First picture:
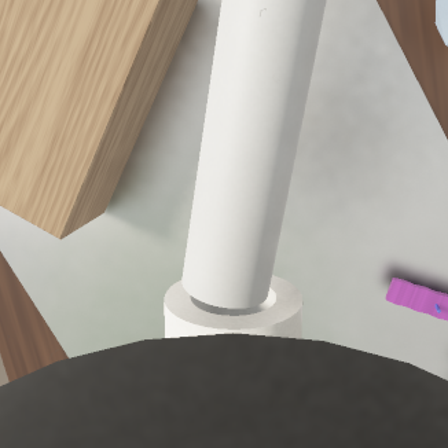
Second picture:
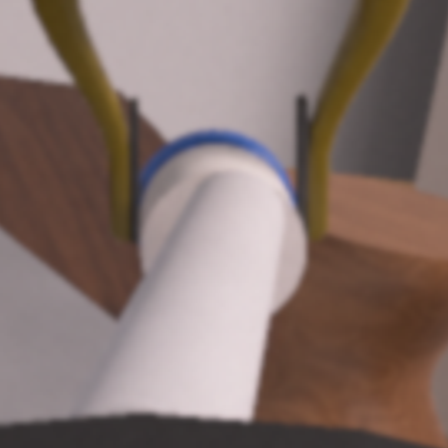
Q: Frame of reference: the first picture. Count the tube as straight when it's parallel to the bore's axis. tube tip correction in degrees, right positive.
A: 9
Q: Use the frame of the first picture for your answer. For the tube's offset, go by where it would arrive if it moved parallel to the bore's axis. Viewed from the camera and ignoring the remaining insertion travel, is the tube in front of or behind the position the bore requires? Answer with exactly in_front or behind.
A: in_front
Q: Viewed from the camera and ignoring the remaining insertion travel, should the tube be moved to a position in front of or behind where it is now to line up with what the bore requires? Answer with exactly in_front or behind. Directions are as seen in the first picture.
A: behind
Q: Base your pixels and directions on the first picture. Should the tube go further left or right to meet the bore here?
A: right
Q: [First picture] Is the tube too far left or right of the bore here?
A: left
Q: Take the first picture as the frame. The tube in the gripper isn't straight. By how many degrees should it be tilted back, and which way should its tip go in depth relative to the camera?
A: 3°, tip toward the camera
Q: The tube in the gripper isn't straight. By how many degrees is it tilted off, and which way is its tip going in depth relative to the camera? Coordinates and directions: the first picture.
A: 3°, tip away from the camera
